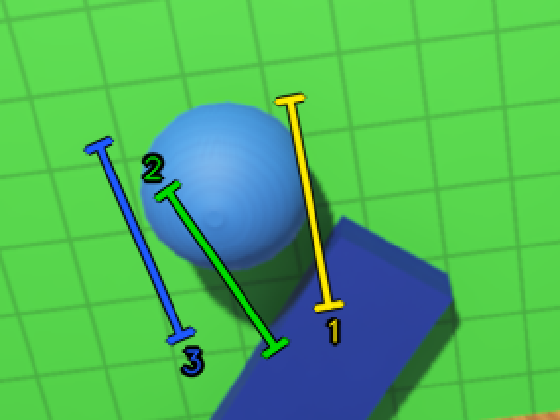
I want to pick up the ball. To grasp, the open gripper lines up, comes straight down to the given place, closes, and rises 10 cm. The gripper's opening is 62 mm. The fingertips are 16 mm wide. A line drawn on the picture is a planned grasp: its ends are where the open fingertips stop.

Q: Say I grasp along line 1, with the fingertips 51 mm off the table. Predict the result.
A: The fingers miss it, and close on air.
